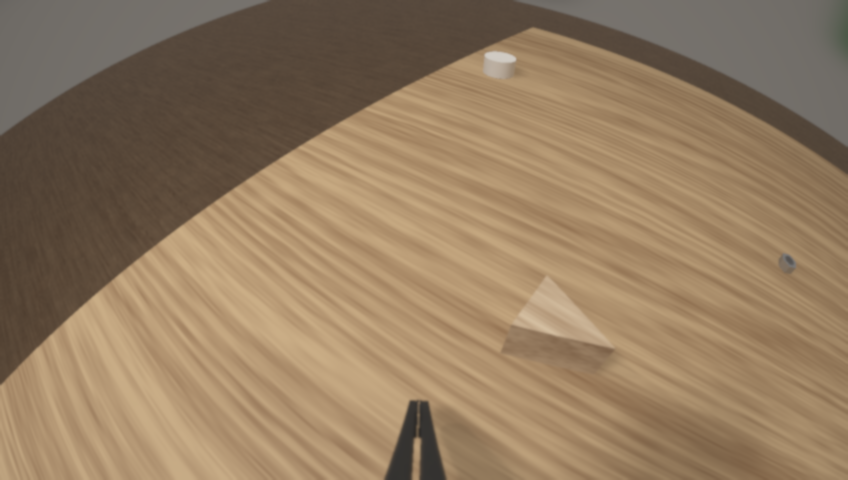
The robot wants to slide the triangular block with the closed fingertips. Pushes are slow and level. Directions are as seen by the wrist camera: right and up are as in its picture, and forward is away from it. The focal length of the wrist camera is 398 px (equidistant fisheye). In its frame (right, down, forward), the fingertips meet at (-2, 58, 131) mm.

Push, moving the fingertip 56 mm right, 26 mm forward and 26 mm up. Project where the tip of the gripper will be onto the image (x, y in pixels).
(554, 317)

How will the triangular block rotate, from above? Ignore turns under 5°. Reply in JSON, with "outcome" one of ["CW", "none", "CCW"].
{"outcome": "CW"}
